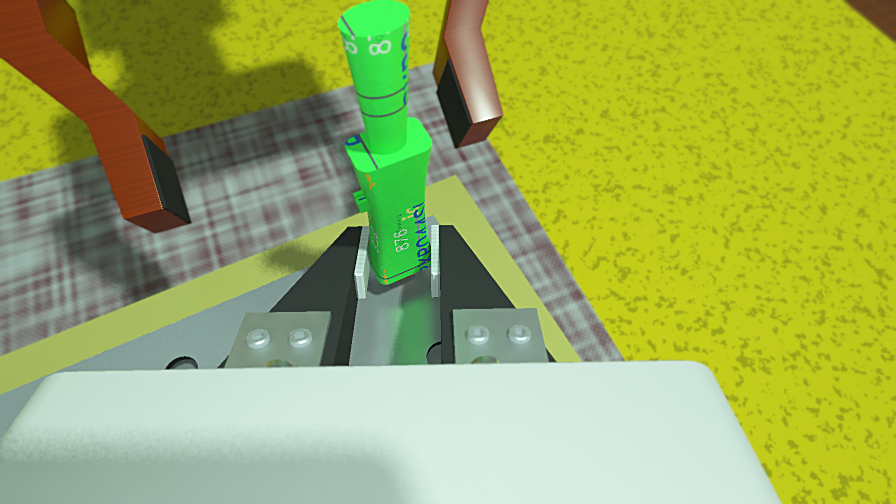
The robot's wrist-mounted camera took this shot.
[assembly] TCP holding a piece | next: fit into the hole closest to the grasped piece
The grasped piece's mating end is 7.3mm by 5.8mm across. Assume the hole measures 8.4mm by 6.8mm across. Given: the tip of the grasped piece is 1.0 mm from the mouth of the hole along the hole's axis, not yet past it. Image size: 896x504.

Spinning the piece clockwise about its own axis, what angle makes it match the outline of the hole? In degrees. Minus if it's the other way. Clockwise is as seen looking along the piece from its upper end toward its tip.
-1
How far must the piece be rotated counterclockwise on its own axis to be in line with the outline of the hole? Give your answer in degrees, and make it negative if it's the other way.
1
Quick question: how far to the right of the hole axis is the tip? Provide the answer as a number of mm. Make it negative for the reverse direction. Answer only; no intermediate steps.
1.2
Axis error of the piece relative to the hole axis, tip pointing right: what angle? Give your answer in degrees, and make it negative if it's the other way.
0
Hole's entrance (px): [399, 276]
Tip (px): [403, 272]
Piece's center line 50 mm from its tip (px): [389, 149]
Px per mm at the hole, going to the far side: 3.1
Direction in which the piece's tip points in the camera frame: [-0.01, 0.53, 0.85]
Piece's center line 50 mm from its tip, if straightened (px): [390, 149]
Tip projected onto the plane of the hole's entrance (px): [403, 274]
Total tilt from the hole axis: 0°
